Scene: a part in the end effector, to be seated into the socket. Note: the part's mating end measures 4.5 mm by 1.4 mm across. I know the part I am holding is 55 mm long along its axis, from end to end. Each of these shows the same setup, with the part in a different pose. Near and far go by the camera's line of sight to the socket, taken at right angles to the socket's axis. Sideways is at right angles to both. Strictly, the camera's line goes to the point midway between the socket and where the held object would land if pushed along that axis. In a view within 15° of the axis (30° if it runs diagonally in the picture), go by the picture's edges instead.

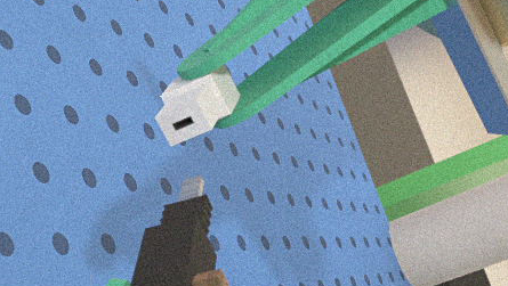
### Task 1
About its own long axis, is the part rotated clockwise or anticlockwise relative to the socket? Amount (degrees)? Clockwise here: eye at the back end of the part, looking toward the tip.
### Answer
clockwise, 7.7 degrees

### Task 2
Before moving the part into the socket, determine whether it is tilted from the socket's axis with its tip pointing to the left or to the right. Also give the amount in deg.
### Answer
left, 10.0 degrees

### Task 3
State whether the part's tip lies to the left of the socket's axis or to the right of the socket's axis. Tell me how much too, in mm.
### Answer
right, 8.1 mm

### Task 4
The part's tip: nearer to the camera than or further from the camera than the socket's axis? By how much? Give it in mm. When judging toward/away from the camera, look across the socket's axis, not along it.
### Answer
further, 6.0 mm

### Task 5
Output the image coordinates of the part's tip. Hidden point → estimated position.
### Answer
(193, 178)

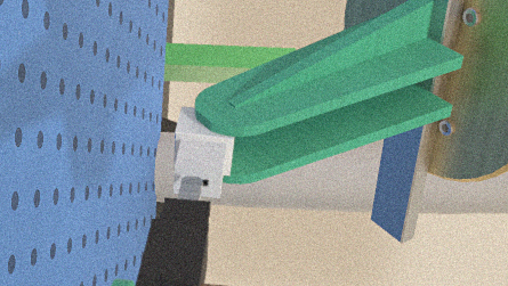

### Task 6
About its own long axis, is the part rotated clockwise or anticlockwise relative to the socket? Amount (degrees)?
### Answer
anticlockwise, 2.1 degrees

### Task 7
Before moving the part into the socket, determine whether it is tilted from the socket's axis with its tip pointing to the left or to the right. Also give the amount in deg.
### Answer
0.0 degrees

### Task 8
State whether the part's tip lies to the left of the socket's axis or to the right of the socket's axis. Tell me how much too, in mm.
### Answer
left, 1.1 mm

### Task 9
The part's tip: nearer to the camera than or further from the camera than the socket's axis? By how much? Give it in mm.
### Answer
nearer, 3.7 mm

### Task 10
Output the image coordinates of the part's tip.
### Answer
(192, 178)

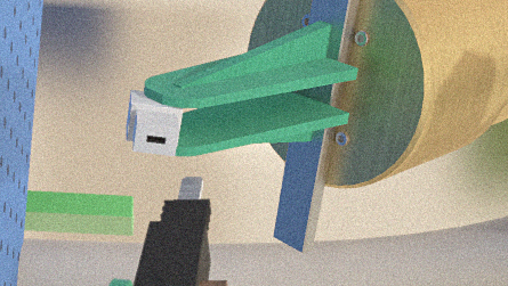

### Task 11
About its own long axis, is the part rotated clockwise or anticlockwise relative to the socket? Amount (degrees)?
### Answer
anticlockwise, 15.1 degrees

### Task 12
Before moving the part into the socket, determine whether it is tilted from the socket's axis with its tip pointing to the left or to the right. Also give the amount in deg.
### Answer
right, 12.5 degrees

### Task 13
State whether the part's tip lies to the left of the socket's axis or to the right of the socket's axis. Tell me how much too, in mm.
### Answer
right, 7.0 mm

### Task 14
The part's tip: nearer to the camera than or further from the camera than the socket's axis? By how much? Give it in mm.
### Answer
nearer, 0.3 mm

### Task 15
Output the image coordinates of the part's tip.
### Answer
(193, 178)

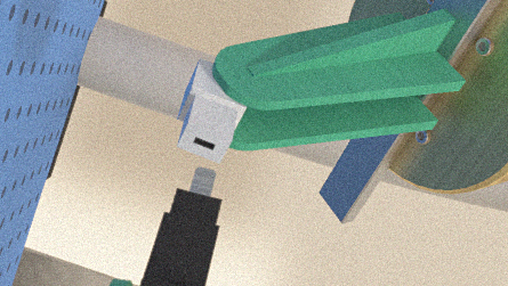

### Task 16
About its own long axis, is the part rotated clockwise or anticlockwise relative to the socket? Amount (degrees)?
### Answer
anticlockwise, 10.8 degrees

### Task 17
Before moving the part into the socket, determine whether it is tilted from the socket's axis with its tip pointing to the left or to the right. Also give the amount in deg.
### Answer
right, 2.1 degrees

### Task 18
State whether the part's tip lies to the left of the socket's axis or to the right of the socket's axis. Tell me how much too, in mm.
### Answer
right, 1.8 mm

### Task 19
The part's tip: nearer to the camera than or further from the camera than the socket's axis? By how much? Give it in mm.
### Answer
nearer, 1.4 mm

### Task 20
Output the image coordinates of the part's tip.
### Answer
(206, 170)
